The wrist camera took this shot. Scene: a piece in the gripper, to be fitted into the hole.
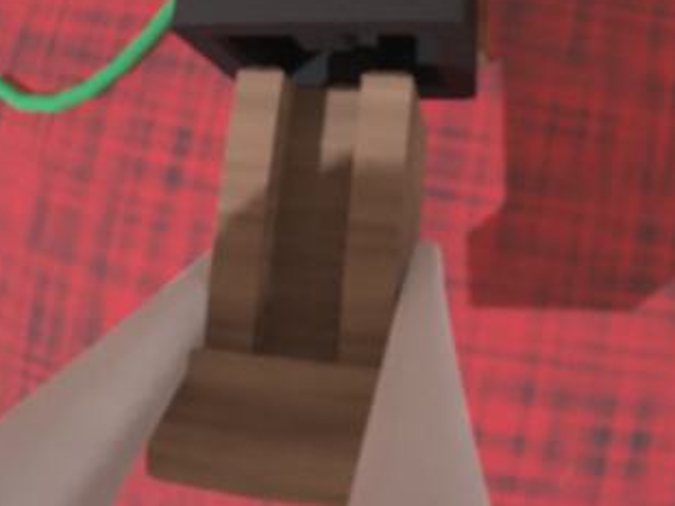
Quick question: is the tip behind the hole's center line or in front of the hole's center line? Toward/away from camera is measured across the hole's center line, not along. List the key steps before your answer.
Tip at (341,97), hole at (340,67)
Gap along the axis ≈ 3.5 mm
Pushed straight in, it lands at (342,76)
Its miss has a component of 9.0 px away from the viewer
Scale that way ≈ 1.64 px/mm
Offset = 9.0 / 1.64 = 5.5 mm
=> Behind
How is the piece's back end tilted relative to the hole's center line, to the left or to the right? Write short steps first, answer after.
Tip at (341,97)
50 mm back along its center line: (314,405)
If it were straight, that would be at (334,402)
The difference has a component of 19.1 px to the left
At about 6.34 px/mm, that's 19.1 / 6.34 = 3.0 mm
Its back end leans asin(3.0 / 50) = 3° that way, so its tip points to the right
=> Left
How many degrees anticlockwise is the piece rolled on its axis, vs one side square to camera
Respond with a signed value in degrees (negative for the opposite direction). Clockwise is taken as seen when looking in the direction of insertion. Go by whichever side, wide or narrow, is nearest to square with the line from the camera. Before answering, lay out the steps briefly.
Across its tip, its midline runs from (271,94) to (414,100)
Square to the camera, that would run from (268,88) to (414,106)
So it's rolled about 14° anticlockwise
=> 14
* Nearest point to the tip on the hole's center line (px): (338,88)
